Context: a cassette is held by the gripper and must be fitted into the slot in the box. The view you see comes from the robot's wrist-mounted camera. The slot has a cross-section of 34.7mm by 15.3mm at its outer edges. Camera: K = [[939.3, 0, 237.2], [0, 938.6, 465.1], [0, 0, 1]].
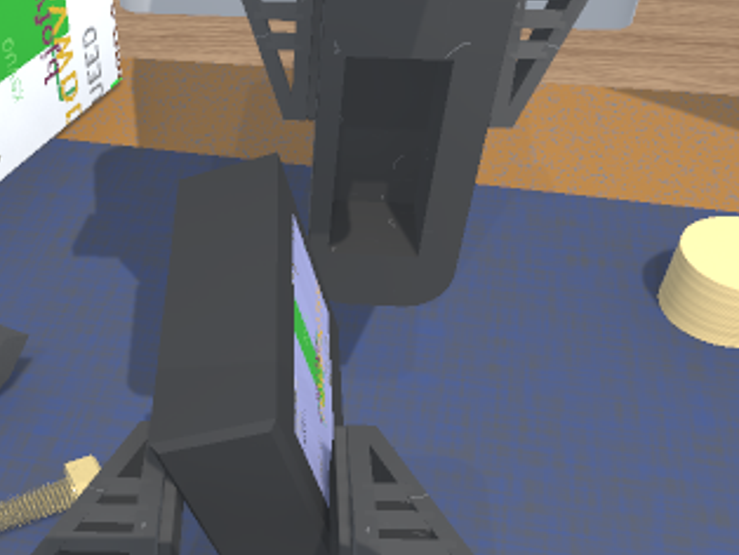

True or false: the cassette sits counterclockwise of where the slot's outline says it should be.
True.

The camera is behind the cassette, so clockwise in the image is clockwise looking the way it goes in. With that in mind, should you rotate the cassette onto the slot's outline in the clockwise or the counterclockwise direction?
Rotate it in the clockwise direction.

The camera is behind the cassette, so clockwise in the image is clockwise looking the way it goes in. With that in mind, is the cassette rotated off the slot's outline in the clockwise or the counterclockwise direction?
It's rotated off in the counterclockwise direction.

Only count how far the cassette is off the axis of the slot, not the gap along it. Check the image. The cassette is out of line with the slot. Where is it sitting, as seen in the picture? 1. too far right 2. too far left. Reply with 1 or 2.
2

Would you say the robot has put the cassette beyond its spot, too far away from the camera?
Yes

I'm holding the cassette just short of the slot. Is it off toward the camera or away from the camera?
It's off away from the camera.

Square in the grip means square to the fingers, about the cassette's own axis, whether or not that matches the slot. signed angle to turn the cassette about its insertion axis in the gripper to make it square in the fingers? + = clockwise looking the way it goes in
+18.6°

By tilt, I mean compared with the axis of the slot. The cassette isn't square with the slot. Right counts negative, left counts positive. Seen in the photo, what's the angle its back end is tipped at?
-2.5°

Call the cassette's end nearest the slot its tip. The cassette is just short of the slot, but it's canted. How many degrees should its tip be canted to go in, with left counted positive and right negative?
-2.5°

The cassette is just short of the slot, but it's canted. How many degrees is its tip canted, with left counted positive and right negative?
+2.5°
